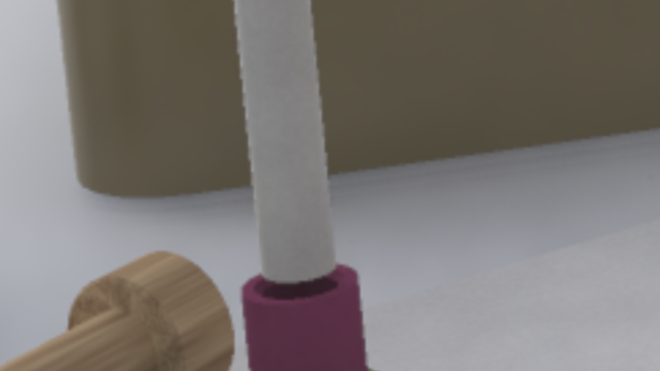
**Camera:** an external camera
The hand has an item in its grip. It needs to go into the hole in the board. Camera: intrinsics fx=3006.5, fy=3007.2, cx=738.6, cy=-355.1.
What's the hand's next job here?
It's lined up and straight, so push it straight in.

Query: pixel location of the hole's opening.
x=299, y=283

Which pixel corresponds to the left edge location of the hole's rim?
x=261, y=288

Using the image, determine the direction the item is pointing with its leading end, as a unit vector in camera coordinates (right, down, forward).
[0.07, 0.99, 0.15]

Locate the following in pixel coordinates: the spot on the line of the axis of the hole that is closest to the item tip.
x=298, y=269

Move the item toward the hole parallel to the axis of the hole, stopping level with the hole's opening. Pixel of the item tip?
x=300, y=282

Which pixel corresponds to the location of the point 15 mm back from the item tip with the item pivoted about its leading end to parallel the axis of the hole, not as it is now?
x=285, y=138
